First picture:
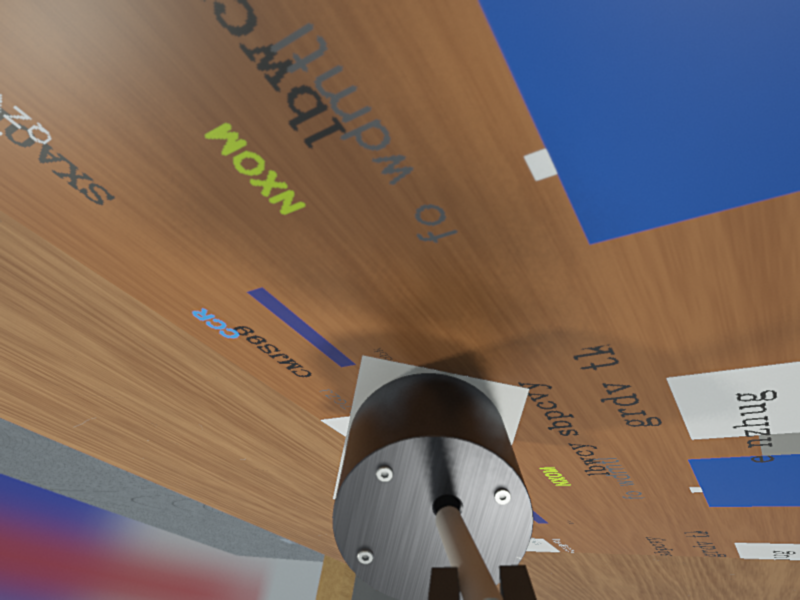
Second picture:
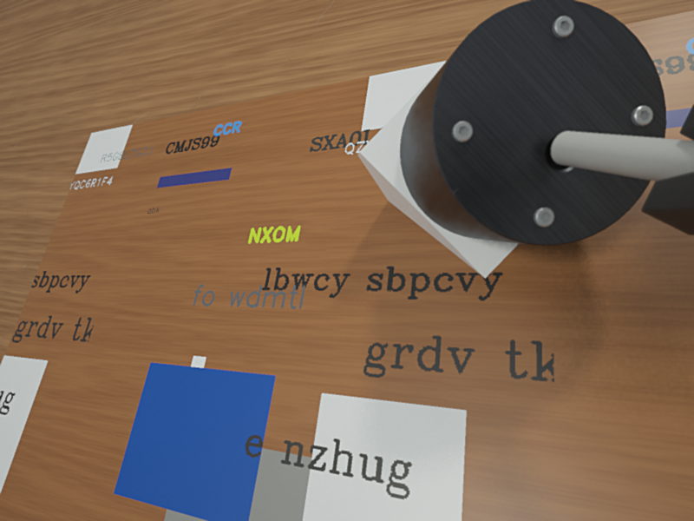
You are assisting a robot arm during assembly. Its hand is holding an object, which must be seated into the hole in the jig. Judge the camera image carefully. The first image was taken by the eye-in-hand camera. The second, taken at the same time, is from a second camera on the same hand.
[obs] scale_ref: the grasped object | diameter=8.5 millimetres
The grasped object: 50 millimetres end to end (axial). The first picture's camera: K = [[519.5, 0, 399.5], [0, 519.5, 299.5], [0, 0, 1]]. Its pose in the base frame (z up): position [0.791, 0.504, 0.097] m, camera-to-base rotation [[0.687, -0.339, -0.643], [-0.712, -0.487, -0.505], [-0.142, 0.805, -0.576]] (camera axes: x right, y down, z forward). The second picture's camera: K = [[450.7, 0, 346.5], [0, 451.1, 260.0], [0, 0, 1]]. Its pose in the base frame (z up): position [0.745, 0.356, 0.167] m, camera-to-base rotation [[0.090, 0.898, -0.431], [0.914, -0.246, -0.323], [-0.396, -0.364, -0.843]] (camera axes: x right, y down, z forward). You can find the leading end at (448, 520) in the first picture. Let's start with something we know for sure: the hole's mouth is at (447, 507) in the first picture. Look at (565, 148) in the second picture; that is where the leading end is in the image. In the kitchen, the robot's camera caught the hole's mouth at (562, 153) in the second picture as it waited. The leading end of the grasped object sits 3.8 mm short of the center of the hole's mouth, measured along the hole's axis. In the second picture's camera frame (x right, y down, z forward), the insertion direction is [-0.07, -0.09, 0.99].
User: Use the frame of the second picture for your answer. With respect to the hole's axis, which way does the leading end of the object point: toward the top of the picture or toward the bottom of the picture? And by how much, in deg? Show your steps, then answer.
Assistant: Leading end at (565, 148)
30 mm back along its center line: (669, 161)
If it were straight, that would be at (650, 123)
The difference has a component of 42.3 px toward the bottom of the picture
At about 5.11 px/mm, that's 42.3 / 5.11 = 8.3 mm
Its back end leans asin(8.3 / 30) = 16° that way, so its leading end points toward the top of the picture
So: up, 16 degrees
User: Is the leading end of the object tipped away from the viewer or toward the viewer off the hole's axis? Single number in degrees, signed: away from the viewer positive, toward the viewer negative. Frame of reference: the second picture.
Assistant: -7
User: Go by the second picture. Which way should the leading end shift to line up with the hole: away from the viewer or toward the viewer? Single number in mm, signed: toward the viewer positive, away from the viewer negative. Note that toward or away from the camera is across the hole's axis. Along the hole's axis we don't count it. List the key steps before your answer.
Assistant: The second picture: leading end at (565, 148), hole at (562, 153)
The first picture: leading end at (448, 520), hole at (447, 507)
Let g be the gap along the axis, d the offset away from the second picture's camera, and s the offset downward in the second picture
s ≈ -1.2 mm
In the second picture it looks 0.9 mm out along the axis: 0.5 g + 0.87 d + 0.01 s = 0.9
In the first picture it looks 3.7 mm out along the axis: 0.62 g - 0.59 d - 0.52 s = 3.7
Solving: g = 3.9 mm, d = -1.2 mm
So: -1.2
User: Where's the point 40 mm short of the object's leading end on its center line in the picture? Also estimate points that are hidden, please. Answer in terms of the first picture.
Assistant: (478, 590)
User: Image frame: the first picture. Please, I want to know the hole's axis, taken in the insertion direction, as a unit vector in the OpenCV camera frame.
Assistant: [0.02, -0.28, 0.96]
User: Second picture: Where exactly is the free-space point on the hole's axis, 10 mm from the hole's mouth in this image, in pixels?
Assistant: (584, 147)
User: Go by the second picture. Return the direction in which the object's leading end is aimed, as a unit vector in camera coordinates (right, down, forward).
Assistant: [-0.25, -0.32, 0.92]
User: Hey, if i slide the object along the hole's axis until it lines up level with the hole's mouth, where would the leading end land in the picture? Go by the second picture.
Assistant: (557, 150)
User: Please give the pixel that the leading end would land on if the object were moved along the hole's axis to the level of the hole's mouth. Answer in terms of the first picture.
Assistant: (447, 511)
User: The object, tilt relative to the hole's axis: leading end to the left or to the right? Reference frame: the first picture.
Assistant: left
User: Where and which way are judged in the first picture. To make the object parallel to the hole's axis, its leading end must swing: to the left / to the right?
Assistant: right
